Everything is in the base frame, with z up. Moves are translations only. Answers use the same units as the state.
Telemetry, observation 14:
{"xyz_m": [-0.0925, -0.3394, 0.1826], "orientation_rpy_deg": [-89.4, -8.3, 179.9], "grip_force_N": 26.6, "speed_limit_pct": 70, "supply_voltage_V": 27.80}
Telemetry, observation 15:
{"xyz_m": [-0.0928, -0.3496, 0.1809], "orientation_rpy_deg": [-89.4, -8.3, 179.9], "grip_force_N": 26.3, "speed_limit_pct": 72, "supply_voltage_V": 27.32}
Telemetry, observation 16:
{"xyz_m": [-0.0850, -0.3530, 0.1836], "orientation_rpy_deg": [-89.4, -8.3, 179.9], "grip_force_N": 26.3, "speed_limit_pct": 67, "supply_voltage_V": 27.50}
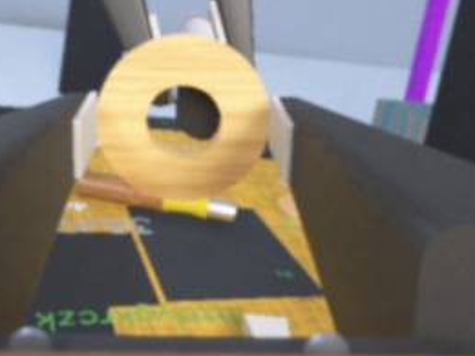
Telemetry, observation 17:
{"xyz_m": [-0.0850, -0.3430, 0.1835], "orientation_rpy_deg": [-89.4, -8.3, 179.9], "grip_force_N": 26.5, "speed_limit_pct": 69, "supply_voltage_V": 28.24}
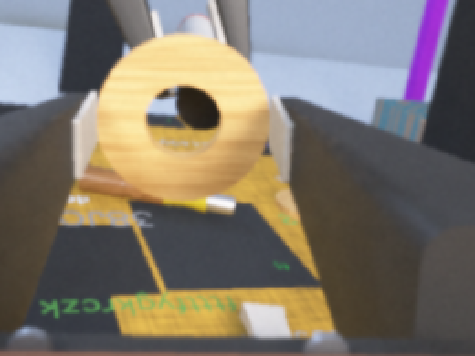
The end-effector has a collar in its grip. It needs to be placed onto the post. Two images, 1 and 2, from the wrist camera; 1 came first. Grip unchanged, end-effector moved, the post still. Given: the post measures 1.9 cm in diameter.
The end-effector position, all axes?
[-0.0850, -0.3430, 0.1835]
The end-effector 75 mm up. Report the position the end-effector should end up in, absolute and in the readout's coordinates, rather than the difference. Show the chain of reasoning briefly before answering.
Now at [-0.0850, -0.3430, 0.1835]
Move by [0.0000, 0.0000, 0.0750]
x: -0.0850 + 0.0000 = -0.0850
y: -0.3430 + 0.0000 = -0.3430
z: 0.1835 + 0.0750 = 0.2585
Answer: [-0.0850, -0.3430, 0.2585]
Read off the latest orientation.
[-89.4, -8.3, 179.9]
